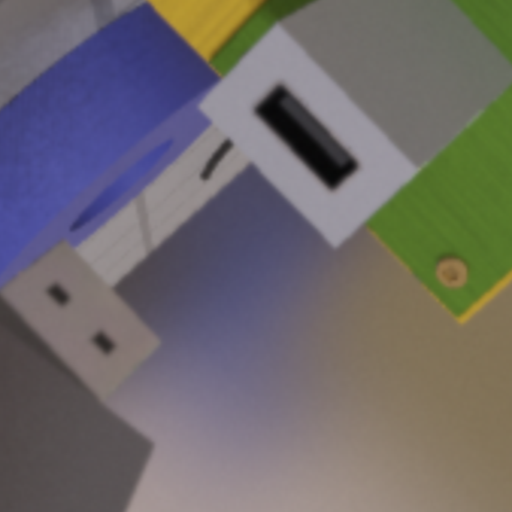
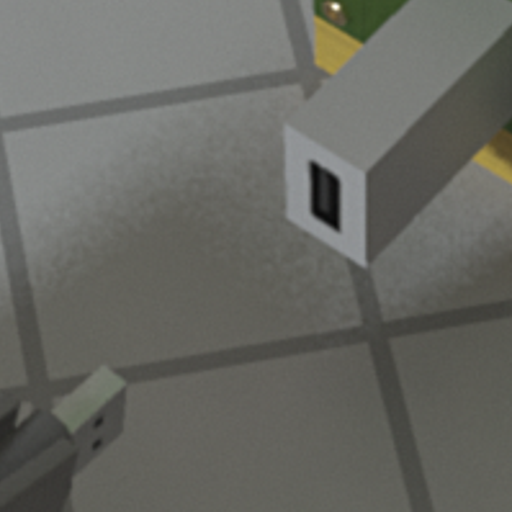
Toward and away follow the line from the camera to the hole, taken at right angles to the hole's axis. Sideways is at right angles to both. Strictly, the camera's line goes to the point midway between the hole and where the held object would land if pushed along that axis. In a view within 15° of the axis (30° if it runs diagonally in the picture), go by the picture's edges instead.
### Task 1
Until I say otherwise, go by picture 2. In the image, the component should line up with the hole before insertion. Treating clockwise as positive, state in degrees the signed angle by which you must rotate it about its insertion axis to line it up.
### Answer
-5°

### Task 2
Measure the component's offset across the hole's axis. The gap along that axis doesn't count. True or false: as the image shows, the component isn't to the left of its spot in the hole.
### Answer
False

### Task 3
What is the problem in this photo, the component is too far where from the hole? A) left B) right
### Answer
A
